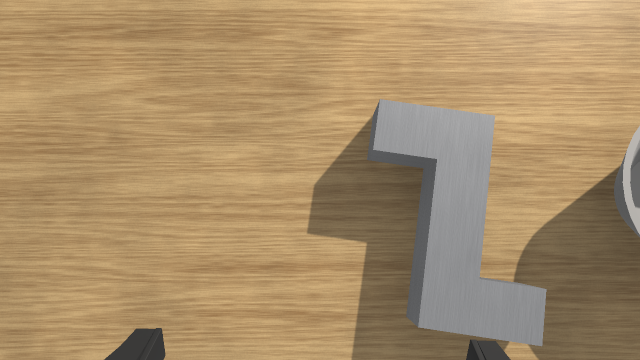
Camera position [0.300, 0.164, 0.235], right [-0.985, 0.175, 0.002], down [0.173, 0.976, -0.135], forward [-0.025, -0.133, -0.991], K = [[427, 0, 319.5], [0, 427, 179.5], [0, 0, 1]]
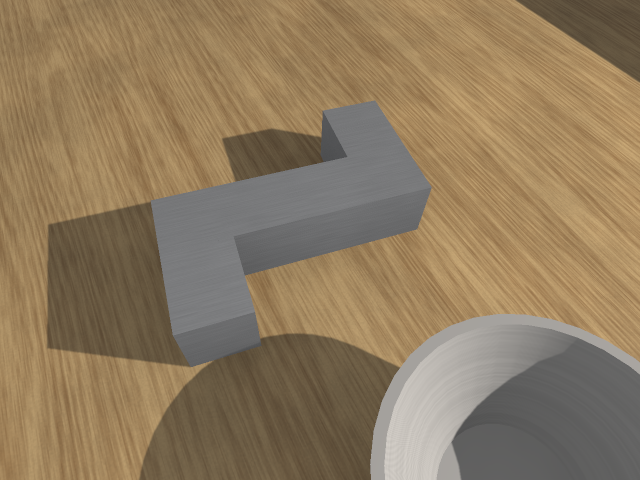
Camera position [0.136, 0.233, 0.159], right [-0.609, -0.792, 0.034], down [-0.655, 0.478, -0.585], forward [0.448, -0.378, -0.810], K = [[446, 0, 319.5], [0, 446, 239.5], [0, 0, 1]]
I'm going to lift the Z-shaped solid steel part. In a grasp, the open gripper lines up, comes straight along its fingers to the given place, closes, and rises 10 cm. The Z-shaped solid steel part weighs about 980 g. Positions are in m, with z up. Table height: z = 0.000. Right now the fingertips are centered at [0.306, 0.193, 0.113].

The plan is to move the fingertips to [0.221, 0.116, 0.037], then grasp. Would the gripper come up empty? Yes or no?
Yes
